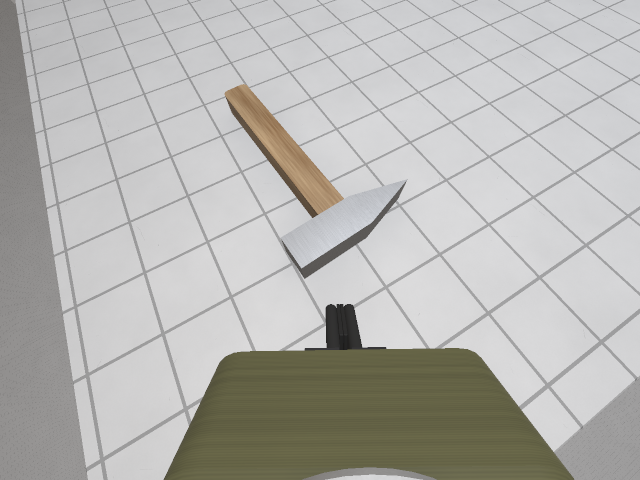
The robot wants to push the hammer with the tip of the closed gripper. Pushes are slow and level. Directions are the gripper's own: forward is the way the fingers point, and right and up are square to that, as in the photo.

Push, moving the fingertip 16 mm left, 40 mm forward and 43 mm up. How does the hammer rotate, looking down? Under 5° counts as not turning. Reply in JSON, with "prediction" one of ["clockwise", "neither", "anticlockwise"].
{"prediction": "clockwise"}

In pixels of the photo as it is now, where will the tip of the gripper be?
(315, 237)

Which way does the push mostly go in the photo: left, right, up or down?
up

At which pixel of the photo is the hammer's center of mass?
(333, 220)

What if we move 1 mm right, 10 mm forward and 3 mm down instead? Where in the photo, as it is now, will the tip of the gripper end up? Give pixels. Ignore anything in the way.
(340, 311)

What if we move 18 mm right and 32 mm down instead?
(365, 353)

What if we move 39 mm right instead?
(398, 316)

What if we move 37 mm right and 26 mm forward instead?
(386, 295)

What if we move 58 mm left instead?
(253, 319)
